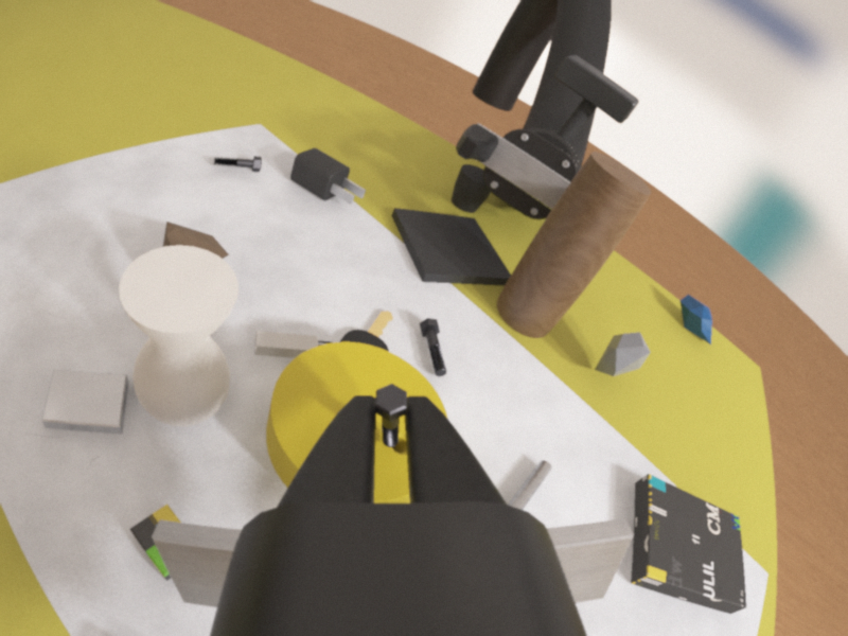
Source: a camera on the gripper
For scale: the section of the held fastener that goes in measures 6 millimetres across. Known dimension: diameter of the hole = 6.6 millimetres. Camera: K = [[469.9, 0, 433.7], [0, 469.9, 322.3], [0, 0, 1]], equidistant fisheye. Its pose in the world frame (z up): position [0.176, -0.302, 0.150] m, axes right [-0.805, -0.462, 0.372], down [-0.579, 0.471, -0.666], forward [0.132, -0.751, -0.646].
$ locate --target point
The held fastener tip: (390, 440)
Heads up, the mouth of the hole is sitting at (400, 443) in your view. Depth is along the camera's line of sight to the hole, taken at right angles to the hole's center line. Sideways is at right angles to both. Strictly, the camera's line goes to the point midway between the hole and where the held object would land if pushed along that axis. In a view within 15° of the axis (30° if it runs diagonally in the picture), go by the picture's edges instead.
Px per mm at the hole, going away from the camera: 2.2
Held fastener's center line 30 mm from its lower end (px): (391, 400)
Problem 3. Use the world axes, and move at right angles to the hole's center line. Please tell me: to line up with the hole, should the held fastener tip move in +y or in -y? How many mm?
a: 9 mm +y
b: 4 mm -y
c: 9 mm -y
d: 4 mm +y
b
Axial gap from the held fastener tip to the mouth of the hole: 3 mm
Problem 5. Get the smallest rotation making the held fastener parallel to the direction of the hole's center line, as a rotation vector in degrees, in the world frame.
[15, -10, 0]
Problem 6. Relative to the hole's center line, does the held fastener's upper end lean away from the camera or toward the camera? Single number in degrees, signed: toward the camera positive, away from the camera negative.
15
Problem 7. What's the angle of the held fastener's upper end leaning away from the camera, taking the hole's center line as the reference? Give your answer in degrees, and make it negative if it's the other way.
-15
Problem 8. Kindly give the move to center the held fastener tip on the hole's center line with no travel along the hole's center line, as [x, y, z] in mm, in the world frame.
[-3.5, -3.6, 0.0]
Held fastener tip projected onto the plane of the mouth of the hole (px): (387, 444)
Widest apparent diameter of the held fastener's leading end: 16 px
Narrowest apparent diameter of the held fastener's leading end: 15 px
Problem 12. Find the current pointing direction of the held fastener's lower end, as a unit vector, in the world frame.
[-0.18, -0.26, -0.95]
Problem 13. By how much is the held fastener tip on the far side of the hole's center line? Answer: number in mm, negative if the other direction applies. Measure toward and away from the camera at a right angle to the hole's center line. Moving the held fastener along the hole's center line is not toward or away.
-3
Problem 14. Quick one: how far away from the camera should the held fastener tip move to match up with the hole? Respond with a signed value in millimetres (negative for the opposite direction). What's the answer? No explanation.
3
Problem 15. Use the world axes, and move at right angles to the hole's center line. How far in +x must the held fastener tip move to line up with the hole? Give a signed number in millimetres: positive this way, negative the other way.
-4
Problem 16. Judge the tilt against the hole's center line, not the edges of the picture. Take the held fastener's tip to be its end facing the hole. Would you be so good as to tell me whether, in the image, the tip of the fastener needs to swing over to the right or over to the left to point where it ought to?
It needs to swing 11° over to the left.
